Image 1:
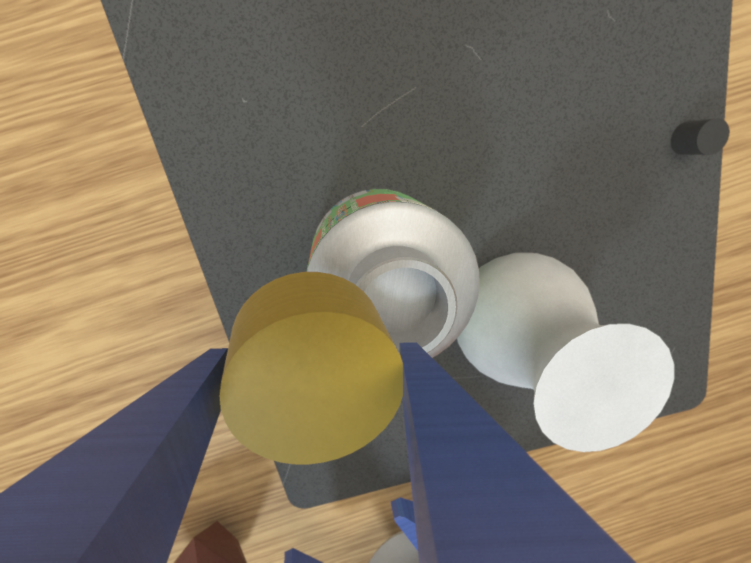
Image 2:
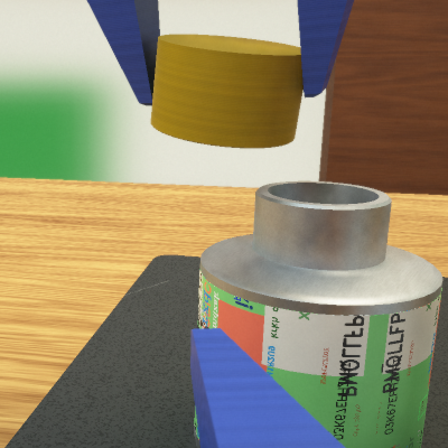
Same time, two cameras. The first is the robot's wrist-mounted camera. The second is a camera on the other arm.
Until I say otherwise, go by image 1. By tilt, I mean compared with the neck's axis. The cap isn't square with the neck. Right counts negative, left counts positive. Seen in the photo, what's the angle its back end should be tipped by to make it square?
6°
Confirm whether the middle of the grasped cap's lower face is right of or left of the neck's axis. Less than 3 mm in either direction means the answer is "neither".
left
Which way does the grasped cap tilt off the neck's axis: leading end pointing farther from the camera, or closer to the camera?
closer
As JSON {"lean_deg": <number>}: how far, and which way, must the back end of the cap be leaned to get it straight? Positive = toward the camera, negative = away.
{"lean_deg": 6}
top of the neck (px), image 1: (403, 311)
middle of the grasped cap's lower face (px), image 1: (309, 340)
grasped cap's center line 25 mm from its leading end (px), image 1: (316, 387)
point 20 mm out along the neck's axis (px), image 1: (414, 334)
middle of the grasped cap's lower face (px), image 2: (221, 129)
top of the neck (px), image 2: (322, 192)
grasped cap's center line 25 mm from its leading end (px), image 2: (231, 53)
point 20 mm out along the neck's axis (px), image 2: (327, 130)
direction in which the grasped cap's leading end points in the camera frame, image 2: [-0.08, 0.92, 0.37]
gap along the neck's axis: 19 mm
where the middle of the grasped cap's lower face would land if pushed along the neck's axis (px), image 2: (219, 183)
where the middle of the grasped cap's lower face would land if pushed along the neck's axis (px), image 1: (311, 318)
